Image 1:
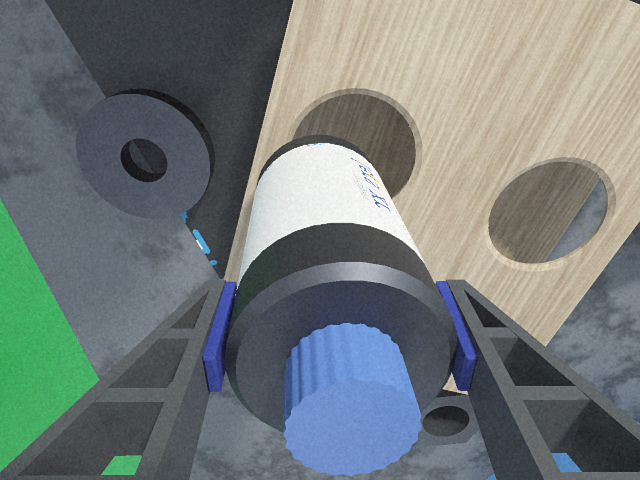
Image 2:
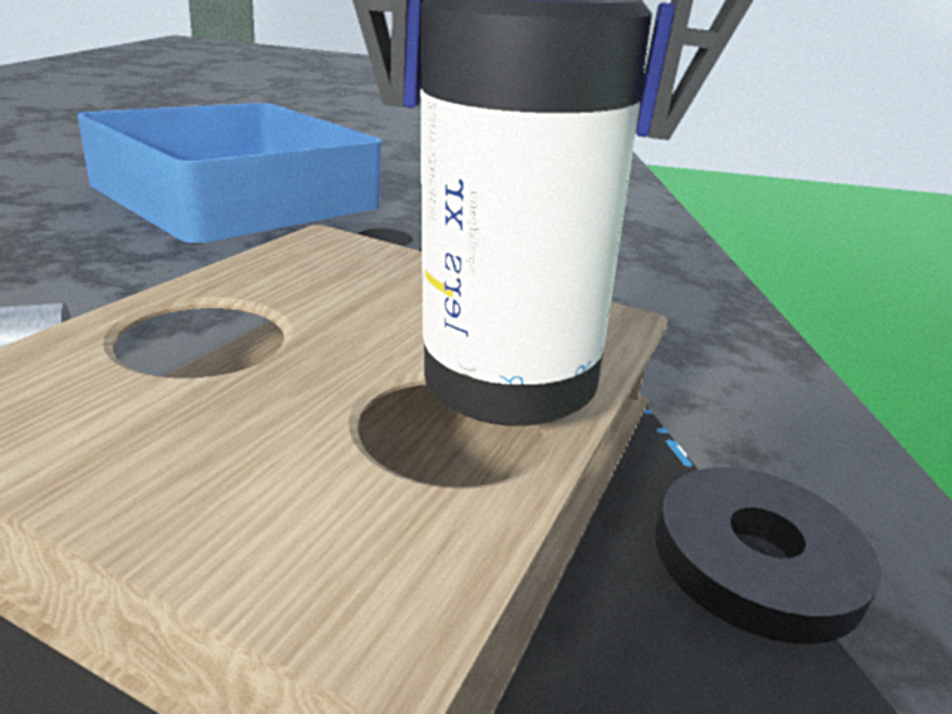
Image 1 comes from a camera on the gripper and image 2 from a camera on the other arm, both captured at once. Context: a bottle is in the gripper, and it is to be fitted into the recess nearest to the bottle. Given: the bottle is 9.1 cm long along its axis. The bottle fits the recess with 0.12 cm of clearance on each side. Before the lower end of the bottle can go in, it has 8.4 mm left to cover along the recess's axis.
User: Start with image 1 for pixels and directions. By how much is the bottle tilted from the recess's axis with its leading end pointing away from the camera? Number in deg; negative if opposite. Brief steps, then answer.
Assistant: If it were straight, the bottle would be seen about 24° from end-on
It's seen about 22° from end-on
Its back end leans 24 - 22 = 2° towards the camera, so its leading end points away from the camera
Answer: 2
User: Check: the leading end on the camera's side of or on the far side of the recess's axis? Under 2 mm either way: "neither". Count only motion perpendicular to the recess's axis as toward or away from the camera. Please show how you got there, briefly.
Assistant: Image 1: leading end at (318, 193), recess at (353, 159)
Image 2: leading end at (510, 380), recess at (451, 422)
Let g be the gap along the axis, d the offset away from image 1's camera, and s the offset to the right in image 1
s ≈ -12.5 mm
In image 1 it looks 8.5 mm out along the axis: 0.35 g + 0.93 d + 0.11 s = 8.5
In image 2 it looks 11.0 mm out along the axis: 0.83 g + 0.56 d + 0.01 s = 11.0
Solving: g = 8.4 mm, d = 7.5 mm
Answer: Far side
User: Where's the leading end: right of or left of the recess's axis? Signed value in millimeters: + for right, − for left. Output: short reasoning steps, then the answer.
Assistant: Leading end at (318, 193), recess at (353, 159)
Gap along the axis ≈ 8.4 mm
Pushed straight in, it lands at (318, 183)
Its miss has a component of 36.7 px left
Scale that way ≈ 2.95 px/mm
Offset = 36.7 / 2.95 = 12.4 mm
Answer: -12.4
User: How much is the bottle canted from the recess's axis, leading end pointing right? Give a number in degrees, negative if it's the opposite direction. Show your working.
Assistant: Leading end at (318, 193)
50 mm back along its center line: (330, 276)
If it were straight, that would be at (317, 284)
The difference has a component of 13.5 px right
At about 4.38 px/mm, that's 13.5 / 4.38 = 3.1 mm
Its back end leans asin(3.1 / 50) = 4° that way, so its leading end points left
Answer: -4
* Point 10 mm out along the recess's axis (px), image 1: (355, 170)
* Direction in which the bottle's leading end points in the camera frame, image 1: [-0.07, -0.45, 0.89]
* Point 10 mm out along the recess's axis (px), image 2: (455, 384)
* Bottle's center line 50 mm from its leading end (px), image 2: (525, 163)
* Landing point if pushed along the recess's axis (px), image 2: (506, 410)
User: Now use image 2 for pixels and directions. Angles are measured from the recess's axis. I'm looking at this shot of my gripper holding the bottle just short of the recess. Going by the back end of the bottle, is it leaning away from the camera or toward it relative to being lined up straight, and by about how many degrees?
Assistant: Toward the camera, 2°
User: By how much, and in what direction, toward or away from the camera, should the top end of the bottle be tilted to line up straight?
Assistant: 2° away from the camera
